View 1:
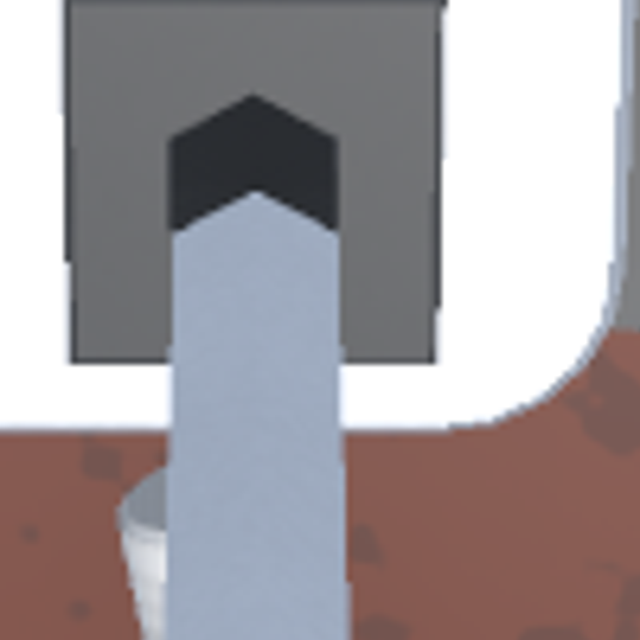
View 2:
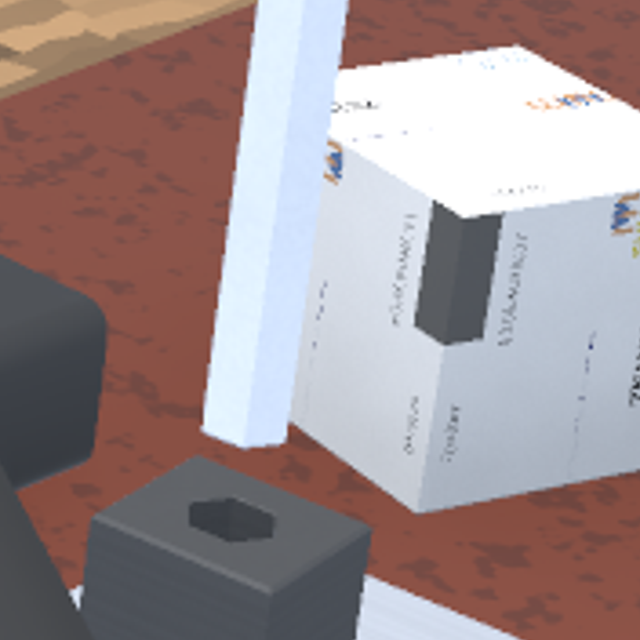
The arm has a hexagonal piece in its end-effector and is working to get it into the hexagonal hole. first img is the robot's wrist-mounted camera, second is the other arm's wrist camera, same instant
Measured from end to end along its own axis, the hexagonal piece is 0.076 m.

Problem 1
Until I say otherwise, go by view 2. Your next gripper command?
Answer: It's lined up and straight, so push it straight in.

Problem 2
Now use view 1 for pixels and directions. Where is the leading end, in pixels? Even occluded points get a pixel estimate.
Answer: [256, 272]

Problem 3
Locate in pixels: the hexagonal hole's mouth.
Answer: [253, 185]

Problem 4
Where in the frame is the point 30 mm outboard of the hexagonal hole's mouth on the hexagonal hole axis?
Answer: [250, 520]

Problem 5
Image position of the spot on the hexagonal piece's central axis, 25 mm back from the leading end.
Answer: [256, 564]

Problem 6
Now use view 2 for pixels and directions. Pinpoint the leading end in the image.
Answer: [243, 430]

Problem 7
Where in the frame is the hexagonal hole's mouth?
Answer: [232, 518]

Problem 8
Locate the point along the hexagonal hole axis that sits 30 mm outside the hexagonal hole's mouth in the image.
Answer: [277, 195]

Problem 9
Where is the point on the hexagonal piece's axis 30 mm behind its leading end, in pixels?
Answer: [289, 100]

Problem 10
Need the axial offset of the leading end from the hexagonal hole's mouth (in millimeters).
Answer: 8 mm

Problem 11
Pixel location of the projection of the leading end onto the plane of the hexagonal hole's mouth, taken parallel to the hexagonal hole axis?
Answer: [231, 519]

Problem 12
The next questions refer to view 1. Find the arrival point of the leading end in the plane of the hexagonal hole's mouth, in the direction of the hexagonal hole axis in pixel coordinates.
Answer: [256, 185]
